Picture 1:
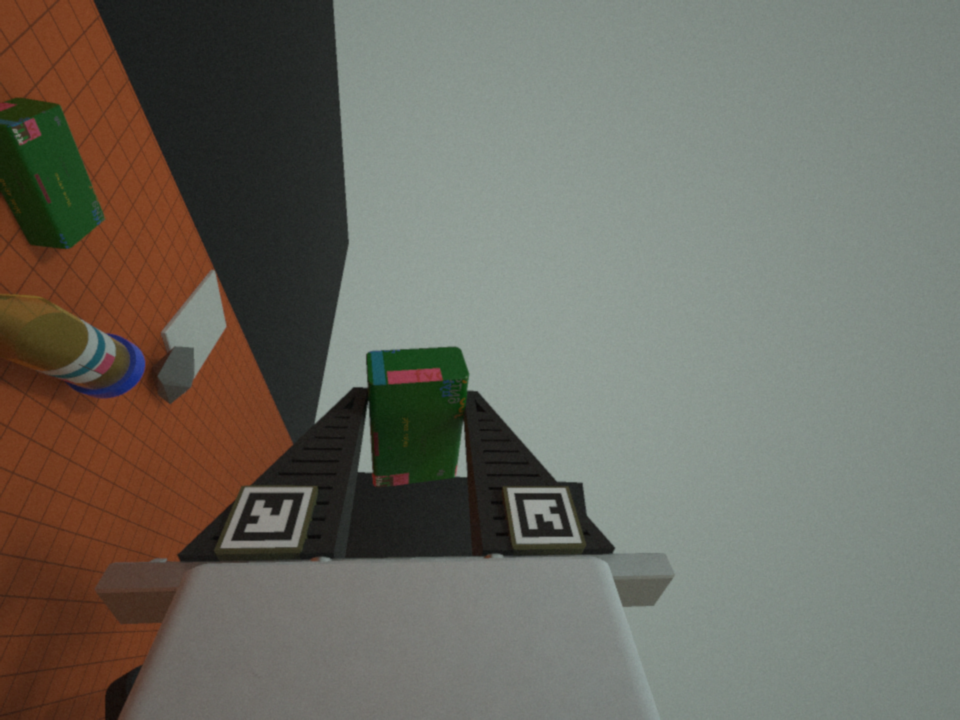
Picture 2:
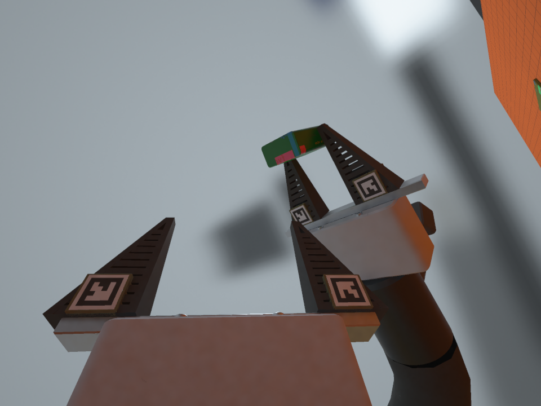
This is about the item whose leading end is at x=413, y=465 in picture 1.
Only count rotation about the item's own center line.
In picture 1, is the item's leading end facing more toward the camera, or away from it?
away
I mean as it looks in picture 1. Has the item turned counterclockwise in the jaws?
yes
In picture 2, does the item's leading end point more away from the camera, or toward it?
toward
